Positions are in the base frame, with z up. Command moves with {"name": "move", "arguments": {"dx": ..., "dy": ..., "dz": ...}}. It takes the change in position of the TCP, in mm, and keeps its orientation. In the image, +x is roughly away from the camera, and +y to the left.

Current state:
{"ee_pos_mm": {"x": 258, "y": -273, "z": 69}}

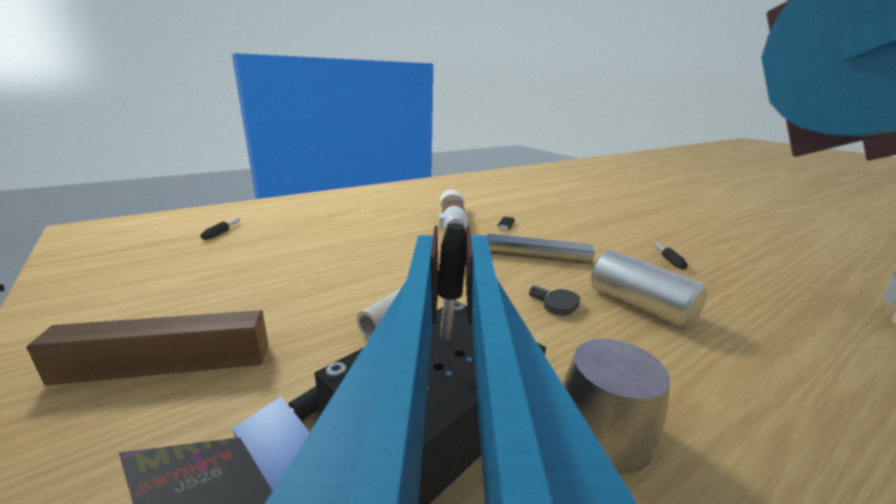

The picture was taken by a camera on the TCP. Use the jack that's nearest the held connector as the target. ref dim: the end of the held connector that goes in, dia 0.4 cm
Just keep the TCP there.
{"name": "move", "arguments": {"dx": 0, "dy": 0, "dz": 0}}
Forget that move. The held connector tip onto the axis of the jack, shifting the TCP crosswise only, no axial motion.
{"name": "move", "arguments": {"dx": -2, "dy": 2, "dz": 0}}
